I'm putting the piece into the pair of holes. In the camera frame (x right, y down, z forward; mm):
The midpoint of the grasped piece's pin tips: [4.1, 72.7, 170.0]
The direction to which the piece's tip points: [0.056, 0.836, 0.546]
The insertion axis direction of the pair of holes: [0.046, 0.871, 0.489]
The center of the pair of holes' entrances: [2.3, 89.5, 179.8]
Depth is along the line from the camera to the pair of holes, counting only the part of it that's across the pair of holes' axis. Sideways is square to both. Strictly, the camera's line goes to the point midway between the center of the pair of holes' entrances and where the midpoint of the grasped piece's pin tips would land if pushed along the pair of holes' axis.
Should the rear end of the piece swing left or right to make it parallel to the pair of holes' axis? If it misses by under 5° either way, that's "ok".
ok
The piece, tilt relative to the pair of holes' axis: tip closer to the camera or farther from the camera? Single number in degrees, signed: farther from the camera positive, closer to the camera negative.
4
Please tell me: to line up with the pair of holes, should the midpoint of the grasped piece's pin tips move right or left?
Left
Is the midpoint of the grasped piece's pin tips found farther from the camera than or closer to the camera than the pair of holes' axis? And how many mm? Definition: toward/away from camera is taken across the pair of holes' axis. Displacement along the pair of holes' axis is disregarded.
0 mm
